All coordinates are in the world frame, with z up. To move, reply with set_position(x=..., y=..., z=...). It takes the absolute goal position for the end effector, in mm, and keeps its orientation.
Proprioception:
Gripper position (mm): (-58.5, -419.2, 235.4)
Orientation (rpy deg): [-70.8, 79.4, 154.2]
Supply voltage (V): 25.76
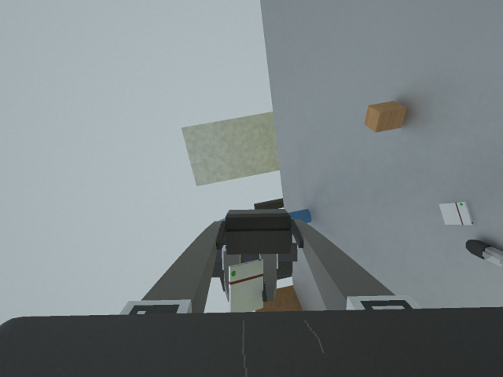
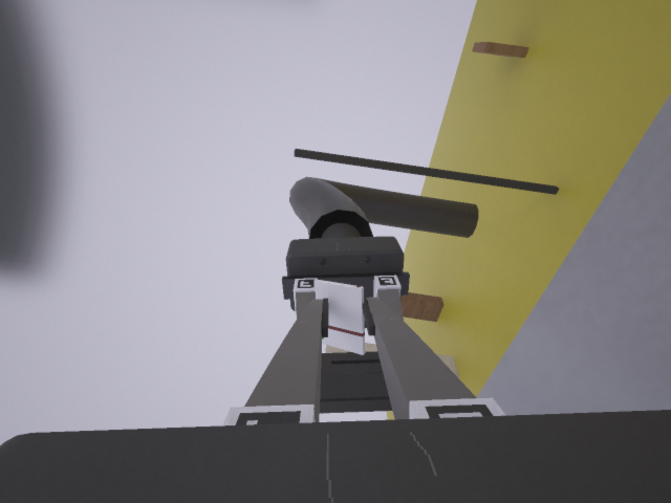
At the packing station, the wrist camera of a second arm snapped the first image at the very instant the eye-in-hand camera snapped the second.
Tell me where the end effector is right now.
(-58.5, -419.2, 235.4)
